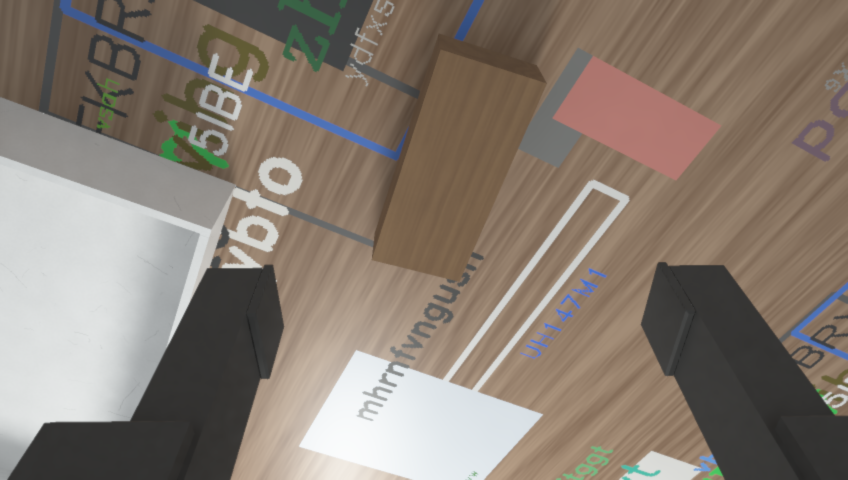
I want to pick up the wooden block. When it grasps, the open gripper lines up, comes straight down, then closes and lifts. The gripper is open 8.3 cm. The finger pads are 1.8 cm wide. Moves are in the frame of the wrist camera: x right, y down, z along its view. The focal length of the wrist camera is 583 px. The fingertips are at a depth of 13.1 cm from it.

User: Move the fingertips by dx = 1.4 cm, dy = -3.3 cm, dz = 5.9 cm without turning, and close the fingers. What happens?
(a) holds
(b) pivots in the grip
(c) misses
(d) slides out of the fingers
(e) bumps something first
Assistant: a
